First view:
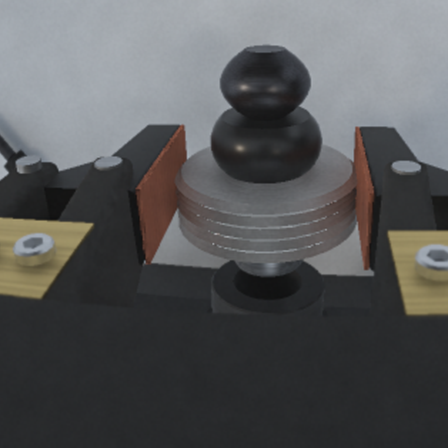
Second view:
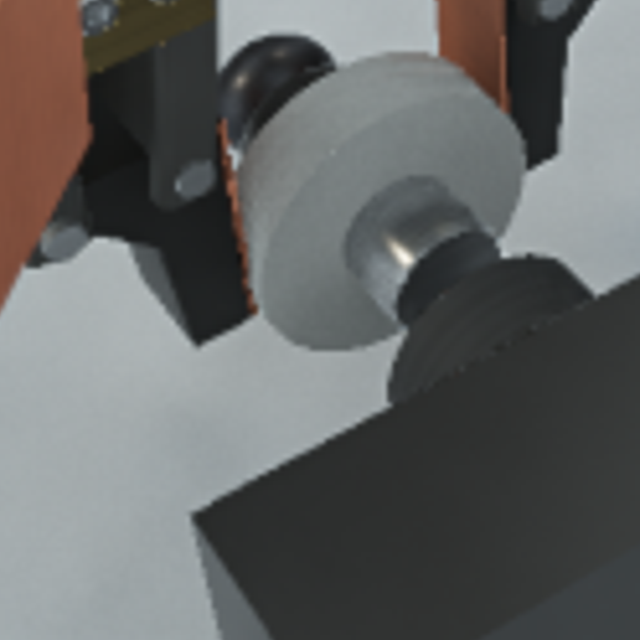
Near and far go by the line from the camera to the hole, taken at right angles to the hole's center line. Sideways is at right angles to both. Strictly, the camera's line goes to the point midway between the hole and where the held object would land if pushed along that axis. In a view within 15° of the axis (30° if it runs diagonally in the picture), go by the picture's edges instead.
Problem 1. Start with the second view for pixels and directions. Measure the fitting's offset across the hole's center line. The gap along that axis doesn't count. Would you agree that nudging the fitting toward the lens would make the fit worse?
Yes
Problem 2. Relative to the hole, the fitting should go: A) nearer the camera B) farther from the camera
B
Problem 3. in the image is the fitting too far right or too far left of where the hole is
too far right
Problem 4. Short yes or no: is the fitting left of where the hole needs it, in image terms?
No
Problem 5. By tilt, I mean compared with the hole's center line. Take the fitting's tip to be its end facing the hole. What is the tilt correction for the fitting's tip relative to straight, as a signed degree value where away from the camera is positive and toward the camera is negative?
-3°
